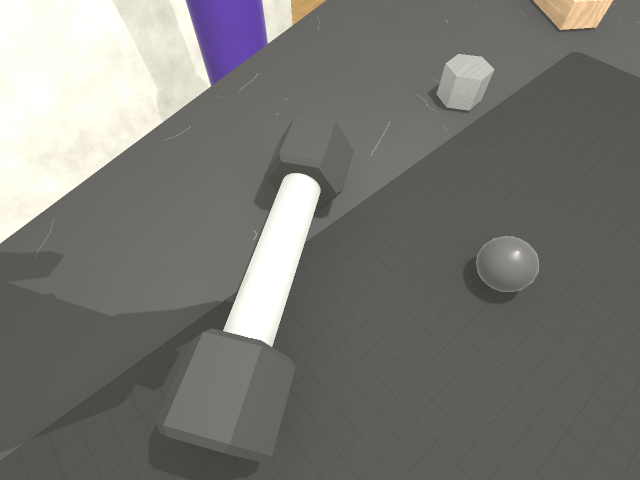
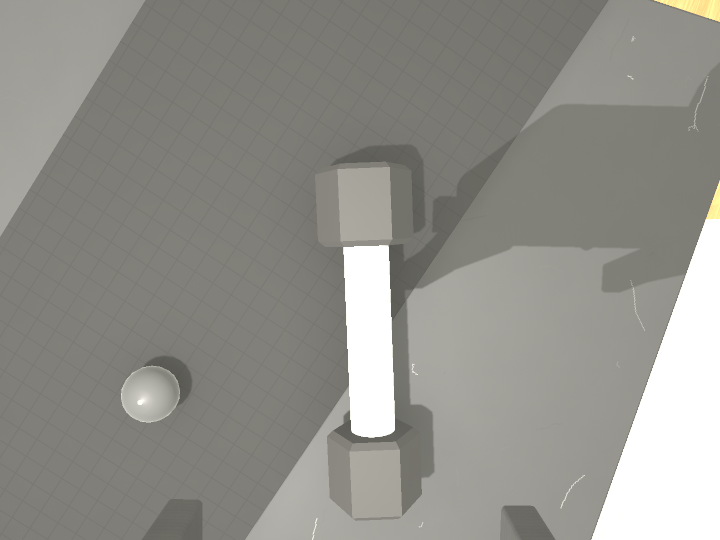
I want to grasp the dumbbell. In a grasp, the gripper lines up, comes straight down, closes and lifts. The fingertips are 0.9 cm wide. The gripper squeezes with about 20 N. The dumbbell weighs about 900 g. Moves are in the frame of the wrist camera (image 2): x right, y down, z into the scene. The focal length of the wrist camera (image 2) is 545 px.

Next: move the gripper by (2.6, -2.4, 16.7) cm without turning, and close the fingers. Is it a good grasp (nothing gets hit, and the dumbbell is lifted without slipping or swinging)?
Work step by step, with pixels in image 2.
Open fingertips: (337, 336) and (468, 339)
Their height above the table: 1.6 cm
Way in: clear.
The fingers overlap it by 1.8 cm from their tips.
Width at the pads: 2.3 cm
Once gripped, the pads press on it head-on.
Weight: about 900 g
Center of mass: (369, 338), 0.1 cm horizontally from the middle of where it's gripped
The pads can hold that.
Answer: Yes

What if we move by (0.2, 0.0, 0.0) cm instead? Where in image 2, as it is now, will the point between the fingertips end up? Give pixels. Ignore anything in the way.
(360, 524)

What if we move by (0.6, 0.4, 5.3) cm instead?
(372, 464)

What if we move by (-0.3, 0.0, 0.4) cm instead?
(341, 517)
